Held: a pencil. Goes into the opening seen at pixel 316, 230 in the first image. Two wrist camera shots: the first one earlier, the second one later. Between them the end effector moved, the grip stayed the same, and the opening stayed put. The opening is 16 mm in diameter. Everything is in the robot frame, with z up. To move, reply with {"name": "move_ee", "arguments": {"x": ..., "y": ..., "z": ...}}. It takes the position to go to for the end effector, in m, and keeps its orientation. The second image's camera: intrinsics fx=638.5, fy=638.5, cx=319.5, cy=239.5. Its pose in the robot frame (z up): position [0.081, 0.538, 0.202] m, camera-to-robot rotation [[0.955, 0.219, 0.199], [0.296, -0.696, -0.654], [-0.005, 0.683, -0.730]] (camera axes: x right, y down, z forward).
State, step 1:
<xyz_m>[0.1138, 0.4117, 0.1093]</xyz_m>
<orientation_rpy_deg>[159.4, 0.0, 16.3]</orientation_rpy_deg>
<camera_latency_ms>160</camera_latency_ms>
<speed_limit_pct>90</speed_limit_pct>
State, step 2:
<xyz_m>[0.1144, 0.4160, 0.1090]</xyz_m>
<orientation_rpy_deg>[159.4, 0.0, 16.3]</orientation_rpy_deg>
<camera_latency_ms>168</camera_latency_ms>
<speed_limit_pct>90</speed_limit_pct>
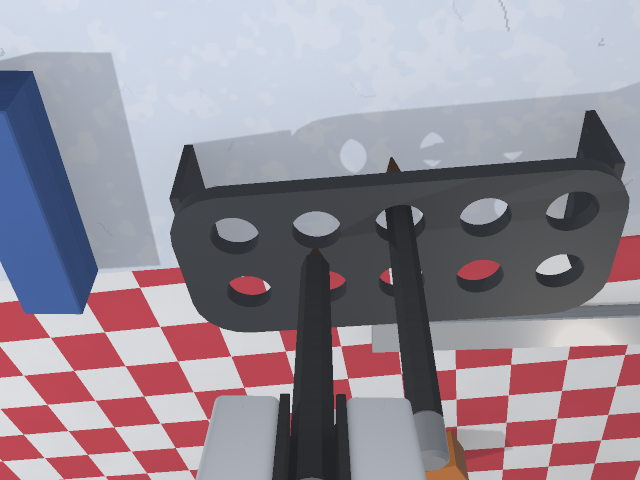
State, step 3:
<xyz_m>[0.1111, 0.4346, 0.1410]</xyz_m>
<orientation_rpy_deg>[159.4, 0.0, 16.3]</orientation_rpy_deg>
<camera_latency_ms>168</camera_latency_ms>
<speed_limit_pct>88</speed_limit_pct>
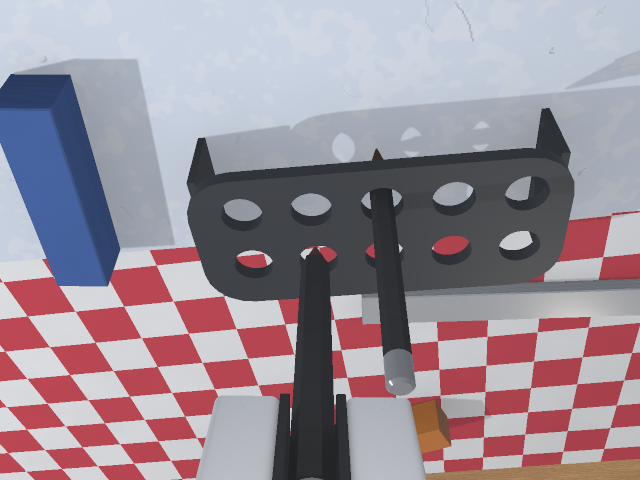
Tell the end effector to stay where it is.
{"name": "move_ee", "arguments": {"x": 0.1111, "y": 0.4346, "z": 0.1410}}
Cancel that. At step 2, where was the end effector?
[0.1144, 0.4160, 0.1090]
